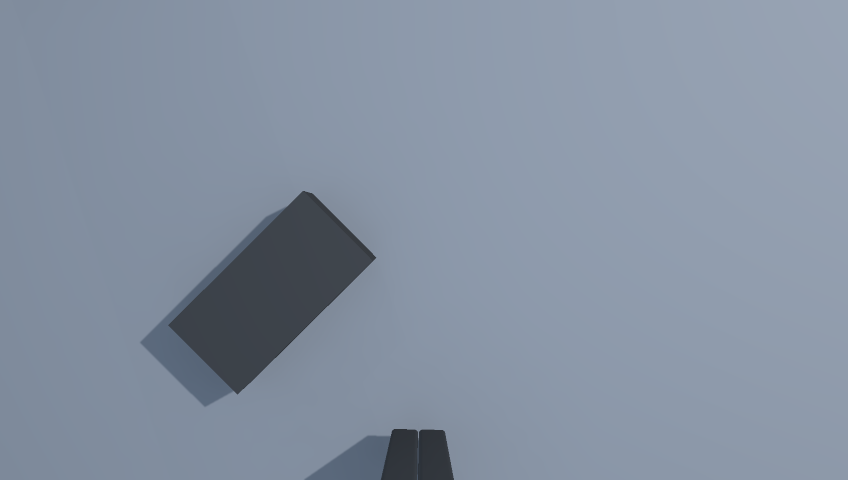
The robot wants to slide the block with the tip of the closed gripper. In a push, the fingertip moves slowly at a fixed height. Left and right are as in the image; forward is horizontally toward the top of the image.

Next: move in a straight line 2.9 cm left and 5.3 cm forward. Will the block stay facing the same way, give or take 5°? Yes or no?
No

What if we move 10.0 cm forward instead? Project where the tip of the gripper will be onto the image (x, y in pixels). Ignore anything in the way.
(417, 48)
